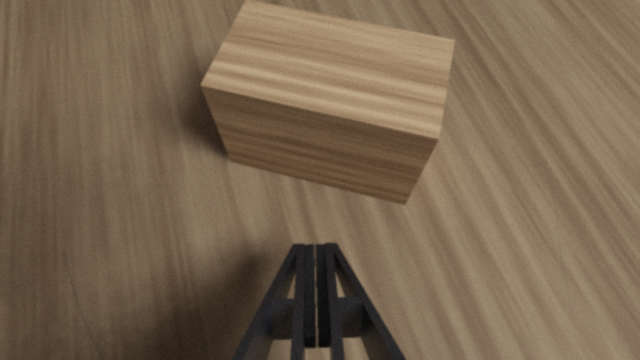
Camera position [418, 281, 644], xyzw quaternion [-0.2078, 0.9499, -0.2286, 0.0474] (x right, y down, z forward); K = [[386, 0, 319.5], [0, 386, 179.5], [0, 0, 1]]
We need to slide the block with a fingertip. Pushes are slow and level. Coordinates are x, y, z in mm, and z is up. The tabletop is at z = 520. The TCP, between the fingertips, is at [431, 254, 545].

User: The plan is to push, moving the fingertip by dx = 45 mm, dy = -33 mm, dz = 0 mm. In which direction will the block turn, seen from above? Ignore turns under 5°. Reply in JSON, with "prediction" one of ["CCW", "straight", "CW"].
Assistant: {"prediction": "CW"}

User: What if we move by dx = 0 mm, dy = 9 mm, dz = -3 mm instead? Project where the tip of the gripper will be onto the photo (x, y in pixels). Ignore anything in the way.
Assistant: [299, 284]

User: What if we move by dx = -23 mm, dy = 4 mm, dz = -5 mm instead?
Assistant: [387, 306]
